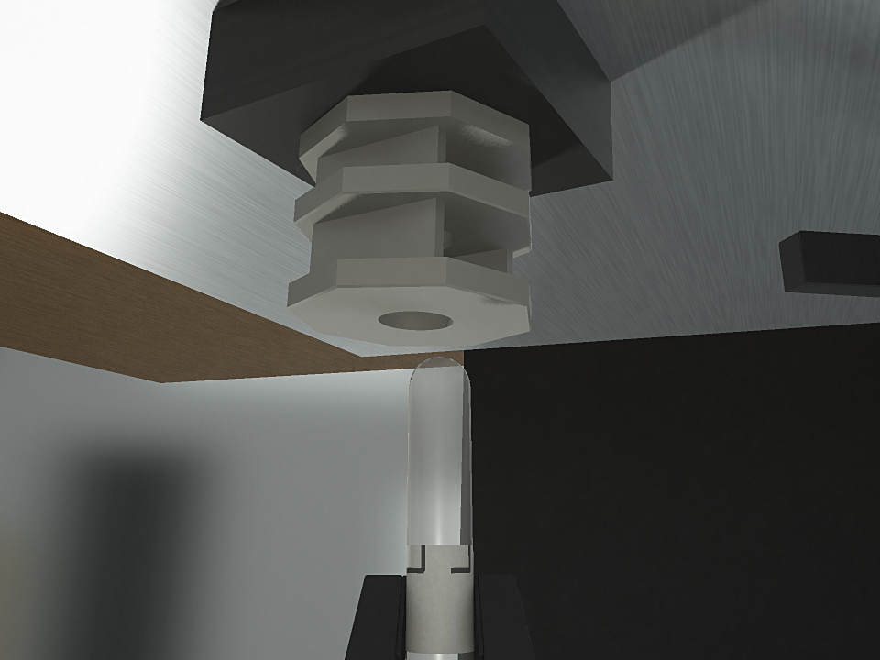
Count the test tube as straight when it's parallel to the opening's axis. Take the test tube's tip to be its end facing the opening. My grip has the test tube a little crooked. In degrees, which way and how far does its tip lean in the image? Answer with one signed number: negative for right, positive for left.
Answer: 2°
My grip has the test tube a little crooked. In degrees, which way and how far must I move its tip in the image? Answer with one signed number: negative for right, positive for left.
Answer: -2°
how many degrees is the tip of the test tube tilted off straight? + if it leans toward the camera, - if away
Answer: -3°
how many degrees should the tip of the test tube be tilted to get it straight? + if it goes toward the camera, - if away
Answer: +3°
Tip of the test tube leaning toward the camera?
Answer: No
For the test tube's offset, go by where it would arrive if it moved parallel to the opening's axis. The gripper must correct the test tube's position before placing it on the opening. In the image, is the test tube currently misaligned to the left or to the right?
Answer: To the right
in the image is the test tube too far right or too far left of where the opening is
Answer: too far right
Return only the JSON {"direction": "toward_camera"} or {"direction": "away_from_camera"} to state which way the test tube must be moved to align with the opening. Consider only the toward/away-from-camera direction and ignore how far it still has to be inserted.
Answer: {"direction": "away_from_camera"}
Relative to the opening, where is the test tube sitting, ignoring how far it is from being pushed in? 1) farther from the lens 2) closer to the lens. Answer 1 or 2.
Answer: 2
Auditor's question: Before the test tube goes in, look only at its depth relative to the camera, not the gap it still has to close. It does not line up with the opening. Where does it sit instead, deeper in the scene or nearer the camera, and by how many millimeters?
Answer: Nearer the camera, 2.1 mm
